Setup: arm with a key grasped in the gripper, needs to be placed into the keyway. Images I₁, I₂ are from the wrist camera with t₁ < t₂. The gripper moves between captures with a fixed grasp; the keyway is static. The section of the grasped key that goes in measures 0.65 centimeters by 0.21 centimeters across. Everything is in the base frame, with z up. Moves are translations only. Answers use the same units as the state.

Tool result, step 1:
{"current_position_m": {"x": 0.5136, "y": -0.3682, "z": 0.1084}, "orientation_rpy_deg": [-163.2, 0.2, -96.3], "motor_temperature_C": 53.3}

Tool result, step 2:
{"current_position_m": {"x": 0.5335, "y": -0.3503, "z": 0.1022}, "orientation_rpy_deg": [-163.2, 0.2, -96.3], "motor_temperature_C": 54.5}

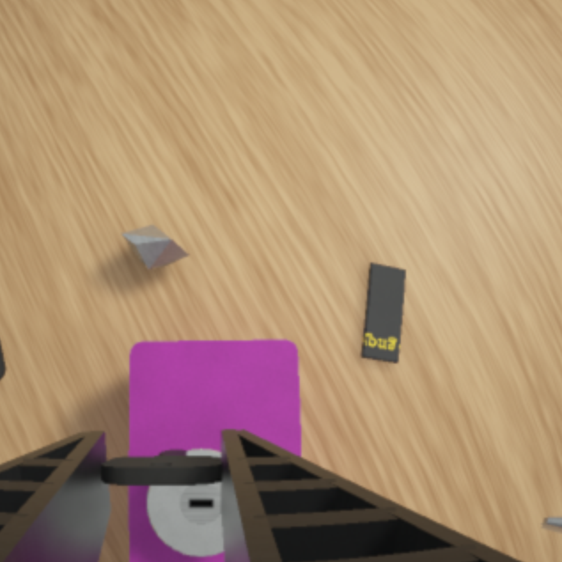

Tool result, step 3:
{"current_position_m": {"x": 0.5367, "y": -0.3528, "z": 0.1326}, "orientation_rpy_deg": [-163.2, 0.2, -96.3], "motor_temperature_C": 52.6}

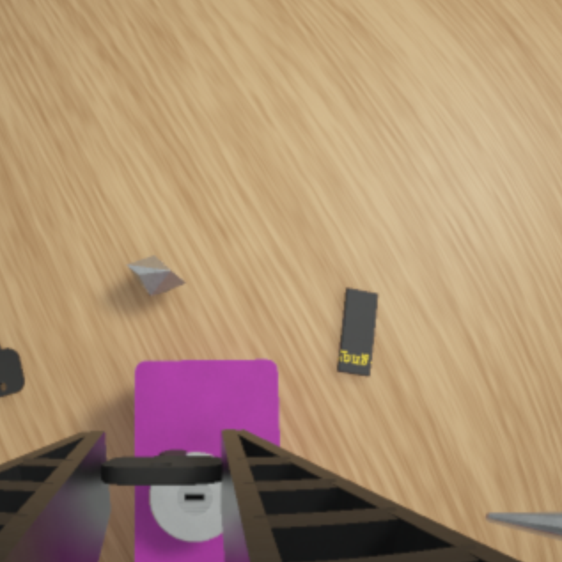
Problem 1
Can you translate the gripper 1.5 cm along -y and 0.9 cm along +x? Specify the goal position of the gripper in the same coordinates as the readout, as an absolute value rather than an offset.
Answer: {"x": 0.5457, "y": -0.3678, "z": 0.1326}

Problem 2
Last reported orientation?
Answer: [-163.2, 0.2, -96.3]

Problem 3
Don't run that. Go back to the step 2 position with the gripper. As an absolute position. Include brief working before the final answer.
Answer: Now at {"x": 0.5367, "y": -0.3528, "z": 0.1326}
Move by {"x": -0.0032, "y": 0.0025, "z": -0.0304}
x: 0.5367 - 0.0032 = 0.5335
y: -0.3528 + 0.0025 = -0.3503
z: 0.1326 - 0.0304 = 0.1022
So: {"x": 0.5335, "y": -0.3503, "z": 0.1022}
